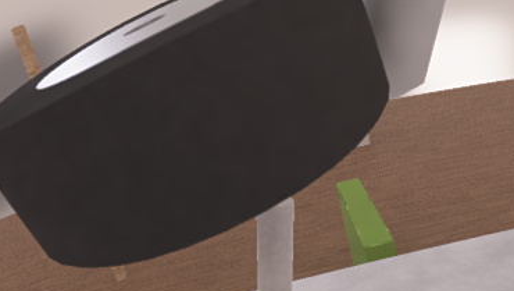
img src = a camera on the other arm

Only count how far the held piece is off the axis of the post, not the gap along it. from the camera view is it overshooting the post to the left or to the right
to the left
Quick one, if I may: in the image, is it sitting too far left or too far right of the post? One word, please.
left
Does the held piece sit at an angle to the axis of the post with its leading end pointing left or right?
right
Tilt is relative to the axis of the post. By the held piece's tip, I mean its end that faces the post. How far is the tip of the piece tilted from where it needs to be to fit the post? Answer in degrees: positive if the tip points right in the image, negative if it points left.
+21.5°
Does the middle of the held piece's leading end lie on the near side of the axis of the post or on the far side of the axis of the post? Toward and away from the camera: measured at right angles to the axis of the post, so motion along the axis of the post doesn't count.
near side
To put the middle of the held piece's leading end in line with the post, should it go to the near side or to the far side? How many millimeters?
2.9 mm to the far side
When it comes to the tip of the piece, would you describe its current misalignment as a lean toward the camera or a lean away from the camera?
Away
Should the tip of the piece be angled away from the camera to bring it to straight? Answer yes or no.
no
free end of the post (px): (275, 200)
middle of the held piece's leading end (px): (206, 145)
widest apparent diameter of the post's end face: 37 px
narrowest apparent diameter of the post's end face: 13 px
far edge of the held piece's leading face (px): (205, 94)
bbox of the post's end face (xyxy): [256, 194, 293, 207]
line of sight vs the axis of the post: 69.9°
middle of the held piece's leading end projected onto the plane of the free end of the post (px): (209, 212)
